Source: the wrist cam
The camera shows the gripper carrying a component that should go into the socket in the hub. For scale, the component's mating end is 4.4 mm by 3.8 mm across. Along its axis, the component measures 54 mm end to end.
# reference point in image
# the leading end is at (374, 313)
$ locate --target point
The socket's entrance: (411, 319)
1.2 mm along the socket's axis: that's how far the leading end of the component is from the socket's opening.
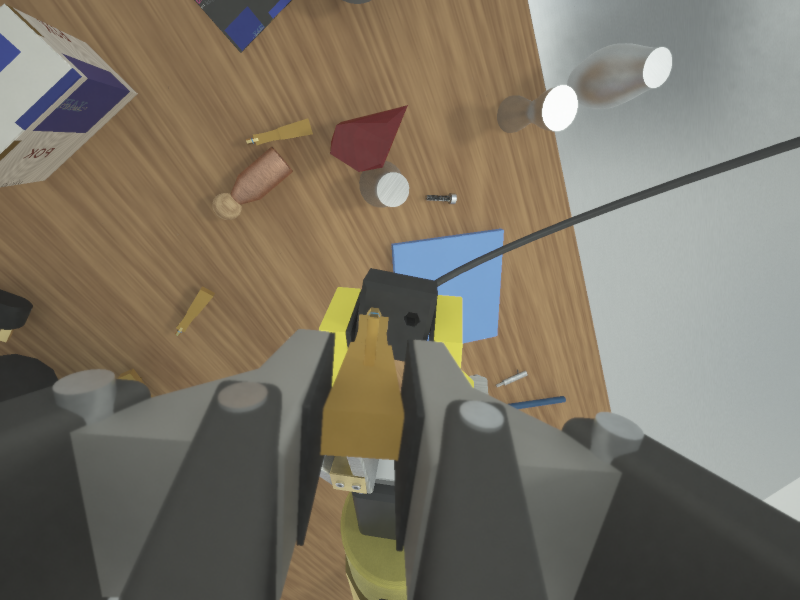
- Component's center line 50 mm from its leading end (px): (363, 418)
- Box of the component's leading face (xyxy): [367, 307, 381, 319]
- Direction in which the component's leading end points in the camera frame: [-0.03, -0.30, 0.95]
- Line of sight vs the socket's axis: 23°
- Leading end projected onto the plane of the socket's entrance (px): (374, 312)
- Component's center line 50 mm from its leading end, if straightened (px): (330, 424)
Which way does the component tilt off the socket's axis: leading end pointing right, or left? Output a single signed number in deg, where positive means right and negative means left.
-6
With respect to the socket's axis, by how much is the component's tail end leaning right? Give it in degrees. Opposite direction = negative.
+6
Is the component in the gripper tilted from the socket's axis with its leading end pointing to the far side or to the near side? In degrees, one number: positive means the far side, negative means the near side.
+3
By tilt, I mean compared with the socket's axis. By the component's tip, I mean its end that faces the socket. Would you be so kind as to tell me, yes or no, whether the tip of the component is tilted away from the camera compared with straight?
Yes
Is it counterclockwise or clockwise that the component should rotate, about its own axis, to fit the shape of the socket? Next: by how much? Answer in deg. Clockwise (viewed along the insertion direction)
Clockwise, 4°
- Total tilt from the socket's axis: 7°
